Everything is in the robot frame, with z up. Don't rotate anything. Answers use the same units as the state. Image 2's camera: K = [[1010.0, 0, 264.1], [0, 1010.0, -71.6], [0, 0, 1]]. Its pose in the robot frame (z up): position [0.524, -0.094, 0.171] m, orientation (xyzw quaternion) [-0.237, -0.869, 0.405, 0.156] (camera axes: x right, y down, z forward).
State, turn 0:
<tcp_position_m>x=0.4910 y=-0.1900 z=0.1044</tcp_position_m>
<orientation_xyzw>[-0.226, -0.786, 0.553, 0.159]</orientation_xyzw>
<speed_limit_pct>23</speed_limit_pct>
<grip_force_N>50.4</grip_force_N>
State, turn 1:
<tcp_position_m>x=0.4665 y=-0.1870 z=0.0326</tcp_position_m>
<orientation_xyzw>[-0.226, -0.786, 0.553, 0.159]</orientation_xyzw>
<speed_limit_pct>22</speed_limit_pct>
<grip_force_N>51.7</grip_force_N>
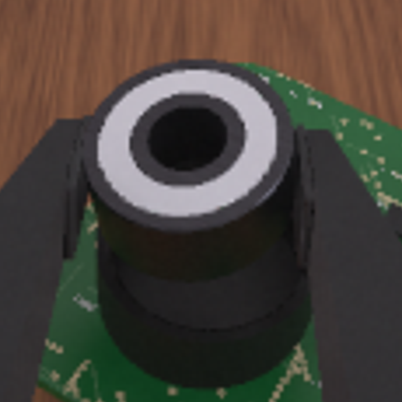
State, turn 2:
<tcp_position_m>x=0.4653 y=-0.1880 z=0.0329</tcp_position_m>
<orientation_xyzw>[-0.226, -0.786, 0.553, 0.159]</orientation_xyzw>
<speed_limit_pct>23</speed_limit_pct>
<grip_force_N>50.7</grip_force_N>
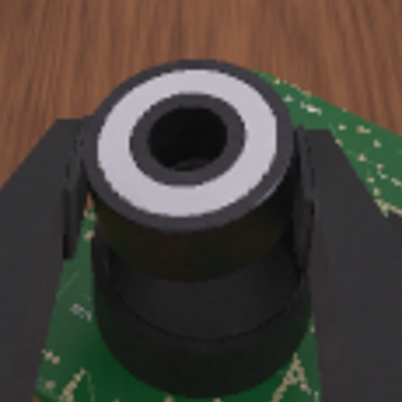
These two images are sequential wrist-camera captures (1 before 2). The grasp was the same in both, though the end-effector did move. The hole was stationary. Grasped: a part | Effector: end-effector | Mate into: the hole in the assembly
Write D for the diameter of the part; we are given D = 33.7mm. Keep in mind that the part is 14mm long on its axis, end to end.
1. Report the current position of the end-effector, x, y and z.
x=0.4653 y=-0.1880 z=0.0329
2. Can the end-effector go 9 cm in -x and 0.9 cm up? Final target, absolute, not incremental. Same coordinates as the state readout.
x=0.3753 y=-0.1880 z=0.0419
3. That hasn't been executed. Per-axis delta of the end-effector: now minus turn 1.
x=-0.0012 y=-0.0010 z=0.0003
